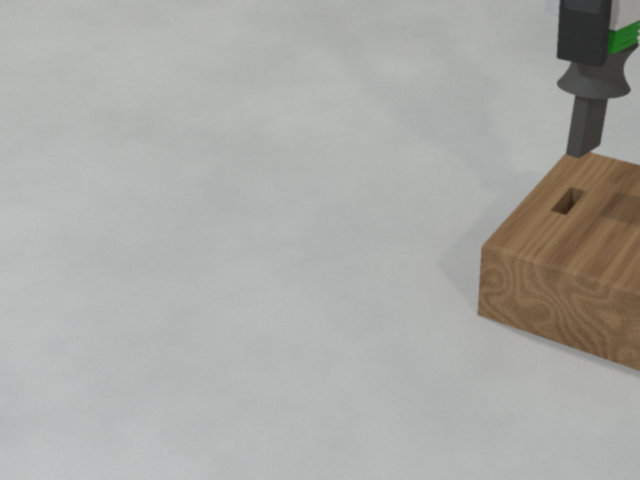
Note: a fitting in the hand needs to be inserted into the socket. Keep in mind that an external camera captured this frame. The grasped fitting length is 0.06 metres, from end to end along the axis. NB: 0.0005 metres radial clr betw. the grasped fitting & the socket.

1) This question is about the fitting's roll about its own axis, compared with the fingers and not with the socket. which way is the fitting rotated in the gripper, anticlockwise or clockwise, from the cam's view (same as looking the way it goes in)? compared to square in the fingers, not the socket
clockwise
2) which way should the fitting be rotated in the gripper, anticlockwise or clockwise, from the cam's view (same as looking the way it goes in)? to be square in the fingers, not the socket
anticlockwise
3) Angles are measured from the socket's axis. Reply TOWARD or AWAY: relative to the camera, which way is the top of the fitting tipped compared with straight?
AWAY
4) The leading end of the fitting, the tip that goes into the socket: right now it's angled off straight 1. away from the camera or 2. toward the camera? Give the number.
2
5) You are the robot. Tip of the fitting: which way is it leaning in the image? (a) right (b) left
b
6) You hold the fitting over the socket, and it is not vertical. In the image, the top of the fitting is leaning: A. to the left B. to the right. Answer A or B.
B
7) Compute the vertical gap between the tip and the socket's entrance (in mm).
17.8
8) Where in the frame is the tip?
[583, 150]
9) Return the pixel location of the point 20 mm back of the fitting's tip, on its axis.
[592, 96]
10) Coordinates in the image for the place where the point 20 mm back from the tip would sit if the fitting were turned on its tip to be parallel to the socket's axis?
[588, 99]
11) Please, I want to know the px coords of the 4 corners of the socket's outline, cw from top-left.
[570, 186], [586, 191], [566, 215], [550, 210]
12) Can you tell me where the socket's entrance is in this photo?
[568, 200]
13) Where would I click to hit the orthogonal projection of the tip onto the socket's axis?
[572, 157]
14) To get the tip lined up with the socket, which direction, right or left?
Left
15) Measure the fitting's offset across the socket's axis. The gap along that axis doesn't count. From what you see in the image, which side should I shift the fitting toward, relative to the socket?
The left
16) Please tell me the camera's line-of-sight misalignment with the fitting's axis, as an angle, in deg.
70
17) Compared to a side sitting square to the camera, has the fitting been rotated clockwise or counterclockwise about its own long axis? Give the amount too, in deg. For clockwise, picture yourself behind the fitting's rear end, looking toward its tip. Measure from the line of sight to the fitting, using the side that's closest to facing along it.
22 degrees clockwise
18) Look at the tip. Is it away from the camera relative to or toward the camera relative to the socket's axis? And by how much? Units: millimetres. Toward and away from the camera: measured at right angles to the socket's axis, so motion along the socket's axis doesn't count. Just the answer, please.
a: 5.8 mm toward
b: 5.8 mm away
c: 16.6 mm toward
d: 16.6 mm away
b
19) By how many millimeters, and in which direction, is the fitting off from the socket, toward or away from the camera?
5.8 mm away from the camera
